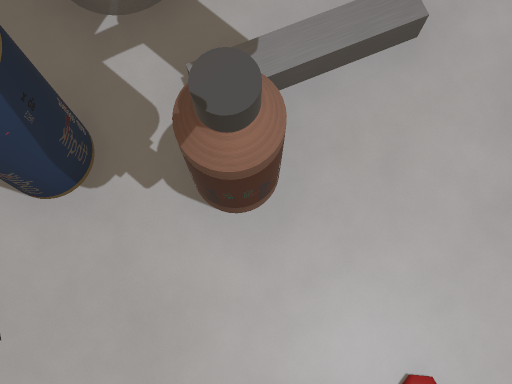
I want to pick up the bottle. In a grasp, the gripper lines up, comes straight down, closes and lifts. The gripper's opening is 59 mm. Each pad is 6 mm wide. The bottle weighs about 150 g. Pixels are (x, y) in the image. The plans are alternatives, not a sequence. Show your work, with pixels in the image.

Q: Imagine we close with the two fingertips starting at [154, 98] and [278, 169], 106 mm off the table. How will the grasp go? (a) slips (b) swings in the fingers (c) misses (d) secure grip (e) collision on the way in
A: Way in: clear.
The fingers overlap it by 20 mm from their tips.
They meet a corner or a slope.
That's too steep for friction to hold.
Answer: a

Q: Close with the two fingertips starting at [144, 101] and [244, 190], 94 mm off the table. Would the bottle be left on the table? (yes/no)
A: Way in: clear.
The fingers overlap it by 4 mm from their tips.
They meet a corner or a slope.
That's too steep for friction to hold.
Answer: yes

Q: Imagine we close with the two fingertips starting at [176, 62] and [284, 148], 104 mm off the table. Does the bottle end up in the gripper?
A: Way in: clear.
The fingers overlap it by 22 mm from their tips.
Width at the pads: 29 mm
Once gripped, the pads press on it about 15° from head-on.
Weight: about 150 g
Center of mass: [232, 142], 1 mm horizontally from the middle of where it's gripped
The pads can hold that.
Answer: Yes.
